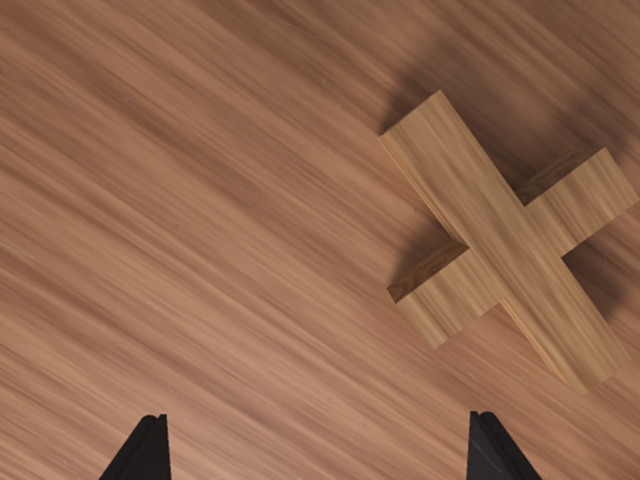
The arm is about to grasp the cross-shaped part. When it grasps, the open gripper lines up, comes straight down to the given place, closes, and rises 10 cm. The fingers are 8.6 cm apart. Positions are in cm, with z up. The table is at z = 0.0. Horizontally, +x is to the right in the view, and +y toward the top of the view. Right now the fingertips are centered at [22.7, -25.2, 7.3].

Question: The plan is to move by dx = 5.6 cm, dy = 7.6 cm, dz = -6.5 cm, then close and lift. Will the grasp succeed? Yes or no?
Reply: No

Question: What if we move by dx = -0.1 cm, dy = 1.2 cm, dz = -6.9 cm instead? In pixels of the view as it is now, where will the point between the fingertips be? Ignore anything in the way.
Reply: [315, 321]

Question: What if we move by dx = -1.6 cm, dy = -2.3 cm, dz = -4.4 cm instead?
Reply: [279, 428]

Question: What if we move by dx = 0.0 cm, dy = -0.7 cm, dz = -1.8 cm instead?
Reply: [318, 431]
